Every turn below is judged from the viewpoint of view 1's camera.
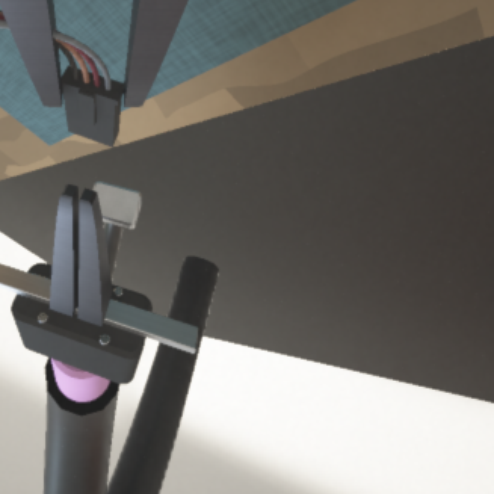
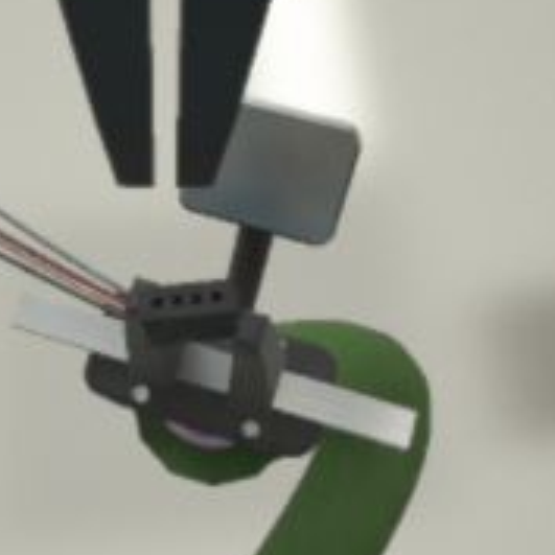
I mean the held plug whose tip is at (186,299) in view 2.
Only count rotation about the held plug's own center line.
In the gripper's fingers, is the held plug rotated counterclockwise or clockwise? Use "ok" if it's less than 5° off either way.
Clockwise
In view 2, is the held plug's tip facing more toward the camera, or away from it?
Toward
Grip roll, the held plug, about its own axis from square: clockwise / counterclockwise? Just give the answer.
Clockwise
